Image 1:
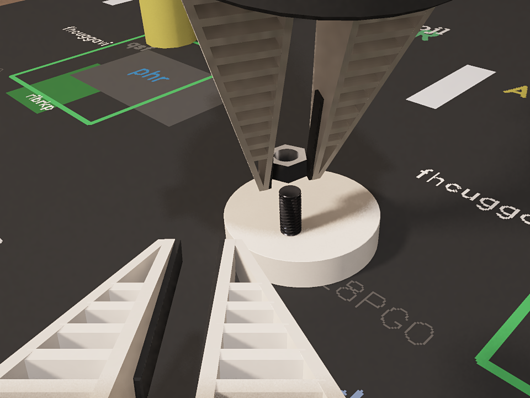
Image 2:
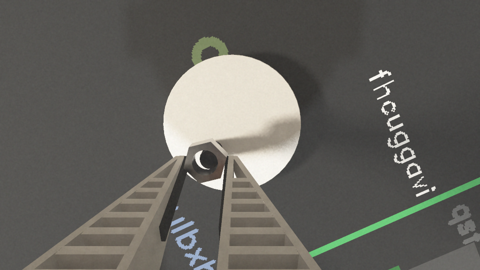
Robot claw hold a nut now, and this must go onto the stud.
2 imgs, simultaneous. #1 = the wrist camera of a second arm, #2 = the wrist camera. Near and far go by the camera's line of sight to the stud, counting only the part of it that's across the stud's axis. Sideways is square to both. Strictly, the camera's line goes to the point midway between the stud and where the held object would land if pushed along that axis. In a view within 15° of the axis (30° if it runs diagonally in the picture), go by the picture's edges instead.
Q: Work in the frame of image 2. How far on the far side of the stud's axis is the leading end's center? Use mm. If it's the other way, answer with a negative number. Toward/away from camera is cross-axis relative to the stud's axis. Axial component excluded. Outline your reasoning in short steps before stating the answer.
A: Image 2: leading end at [207, 157], stud at [209, 159]
Image 1: leading end at [286, 172], stud at [290, 190]
Let g be the gap along the axis, d the offset away from image 2's camera, and s the offset to the right in image 2
s ≈ -1.1 mm
In image 2 it looks -0.2 mm out along the axis: 0.28 g + 0.96 d + 0.02 s = -0.2
In image 1 it looks 6.4 mm out along the axis: 0.83 g - 0.56 d - 0.05 s = 6.4
Solving: g = 6.3 mm, d = -2.0 mm
Final answer: -2.0
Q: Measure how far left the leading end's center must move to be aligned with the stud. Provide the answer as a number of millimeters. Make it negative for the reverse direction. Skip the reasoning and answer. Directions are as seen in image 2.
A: -1.1
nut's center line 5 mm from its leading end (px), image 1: [286, 159]
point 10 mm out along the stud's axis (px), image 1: [289, 166]
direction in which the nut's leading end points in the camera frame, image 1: [0.05, 0.82, 0.57]
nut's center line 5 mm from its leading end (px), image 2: [205, 161]
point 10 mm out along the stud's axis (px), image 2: [206, 166]
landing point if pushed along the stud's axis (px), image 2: [209, 153]
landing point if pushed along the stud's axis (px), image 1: [287, 187]
